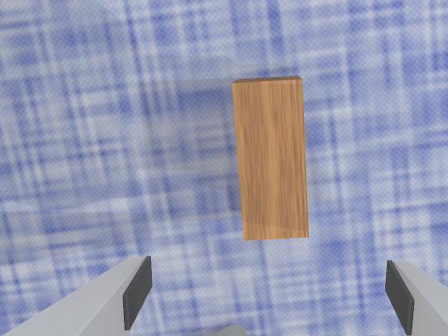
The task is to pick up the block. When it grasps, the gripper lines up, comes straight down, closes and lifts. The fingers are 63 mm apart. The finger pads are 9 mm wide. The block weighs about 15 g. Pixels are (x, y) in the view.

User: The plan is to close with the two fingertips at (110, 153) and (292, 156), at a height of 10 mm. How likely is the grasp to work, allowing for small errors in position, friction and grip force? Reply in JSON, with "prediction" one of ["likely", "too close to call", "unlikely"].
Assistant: {"prediction": "unlikely"}
